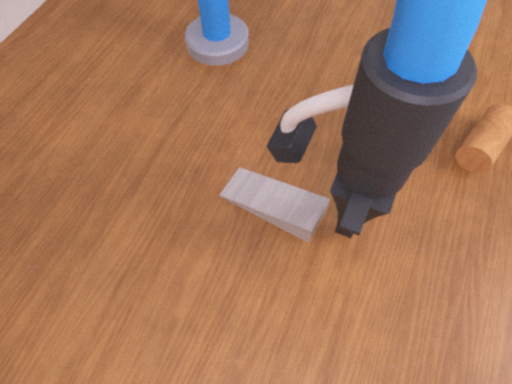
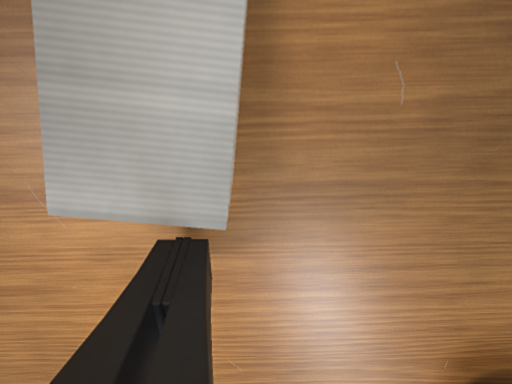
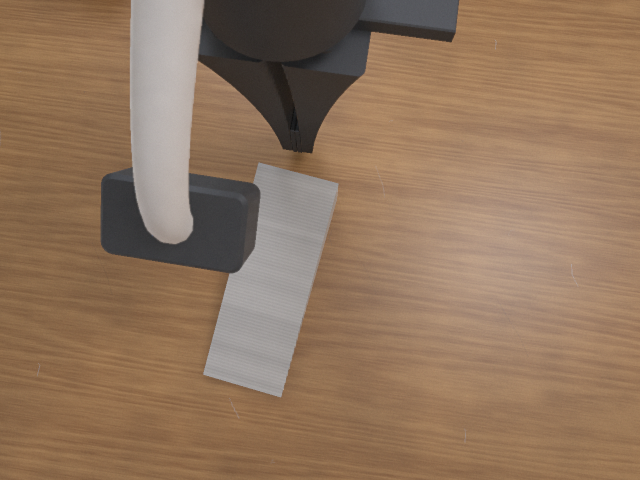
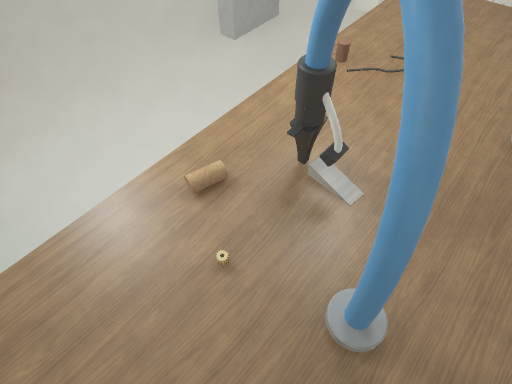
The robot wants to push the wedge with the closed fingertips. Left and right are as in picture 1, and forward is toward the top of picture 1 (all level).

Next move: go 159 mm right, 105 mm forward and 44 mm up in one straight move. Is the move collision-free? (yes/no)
yes
